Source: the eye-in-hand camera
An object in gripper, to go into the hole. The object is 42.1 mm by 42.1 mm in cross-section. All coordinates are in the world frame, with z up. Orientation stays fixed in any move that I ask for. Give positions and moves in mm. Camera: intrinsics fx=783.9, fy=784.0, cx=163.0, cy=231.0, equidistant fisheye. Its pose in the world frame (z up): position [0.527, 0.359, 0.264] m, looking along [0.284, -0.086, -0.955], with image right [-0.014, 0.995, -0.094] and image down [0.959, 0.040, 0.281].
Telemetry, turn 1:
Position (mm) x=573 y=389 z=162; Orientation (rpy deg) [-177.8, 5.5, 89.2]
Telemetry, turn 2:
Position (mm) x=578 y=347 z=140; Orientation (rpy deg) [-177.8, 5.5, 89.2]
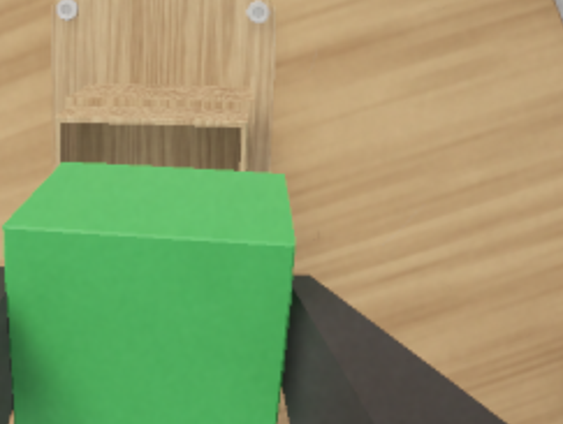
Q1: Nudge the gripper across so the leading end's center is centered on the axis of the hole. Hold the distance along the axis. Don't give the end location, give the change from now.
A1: x=-2 y=-8 z=0

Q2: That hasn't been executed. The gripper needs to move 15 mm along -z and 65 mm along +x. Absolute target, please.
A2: x=643 y=347 z=125

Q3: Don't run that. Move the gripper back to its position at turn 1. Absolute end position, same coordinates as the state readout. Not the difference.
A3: x=573 y=389 z=162
